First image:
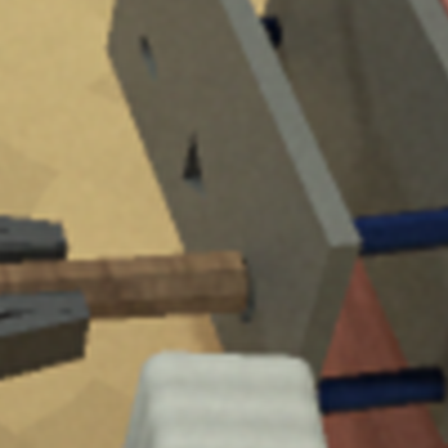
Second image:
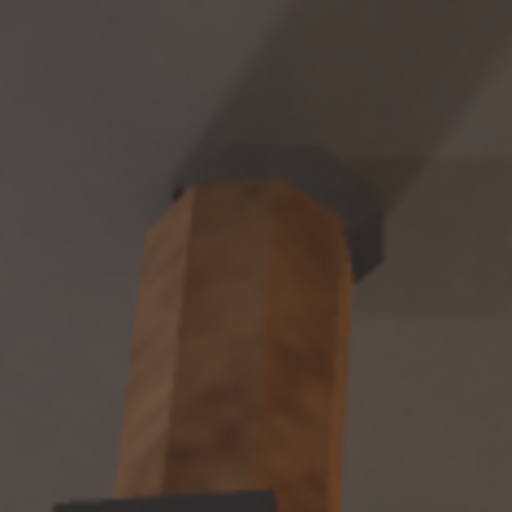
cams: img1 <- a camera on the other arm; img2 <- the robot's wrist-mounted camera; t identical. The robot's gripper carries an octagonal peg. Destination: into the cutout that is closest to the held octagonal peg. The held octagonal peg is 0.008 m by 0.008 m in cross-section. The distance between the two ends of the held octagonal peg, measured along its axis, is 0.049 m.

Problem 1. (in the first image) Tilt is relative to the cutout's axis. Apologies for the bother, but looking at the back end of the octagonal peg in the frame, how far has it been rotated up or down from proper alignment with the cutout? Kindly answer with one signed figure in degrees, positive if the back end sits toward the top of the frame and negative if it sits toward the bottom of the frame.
+3°
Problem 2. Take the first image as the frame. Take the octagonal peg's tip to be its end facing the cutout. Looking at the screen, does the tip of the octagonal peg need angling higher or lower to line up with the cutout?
Higher
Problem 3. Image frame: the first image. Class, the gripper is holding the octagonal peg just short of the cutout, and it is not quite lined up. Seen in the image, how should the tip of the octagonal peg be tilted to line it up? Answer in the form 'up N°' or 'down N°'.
up 3°
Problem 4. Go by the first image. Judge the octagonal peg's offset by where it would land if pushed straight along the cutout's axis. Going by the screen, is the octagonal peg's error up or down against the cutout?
The error is up on the screen.
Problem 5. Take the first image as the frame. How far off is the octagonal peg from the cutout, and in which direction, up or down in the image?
1.3 mm up
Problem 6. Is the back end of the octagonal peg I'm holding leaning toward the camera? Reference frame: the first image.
No.
